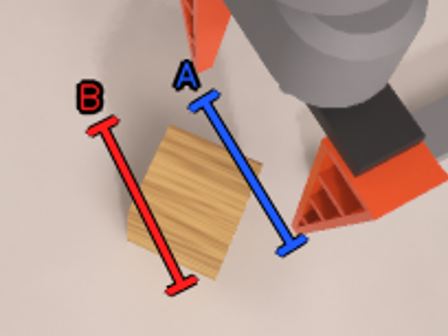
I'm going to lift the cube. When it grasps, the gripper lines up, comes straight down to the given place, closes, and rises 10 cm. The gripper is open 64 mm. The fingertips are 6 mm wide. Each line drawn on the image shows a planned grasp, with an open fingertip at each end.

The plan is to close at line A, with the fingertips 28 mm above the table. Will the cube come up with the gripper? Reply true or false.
false
